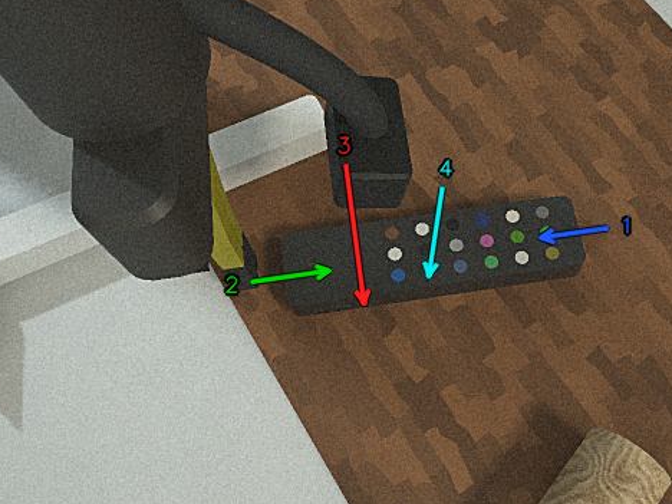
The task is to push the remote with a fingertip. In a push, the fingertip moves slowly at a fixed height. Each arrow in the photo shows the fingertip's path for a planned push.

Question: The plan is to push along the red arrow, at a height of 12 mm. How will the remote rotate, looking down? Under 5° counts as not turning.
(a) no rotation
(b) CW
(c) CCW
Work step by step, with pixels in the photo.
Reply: The push goes from [345, 165] to [363, 303].
In the photo, it goes mostly down.
The center of mass is at [433, 255].
The push's line passes left of the center of mass.
Pushing down, left of the center of mass, turns it counterclockwise.
Answer: c
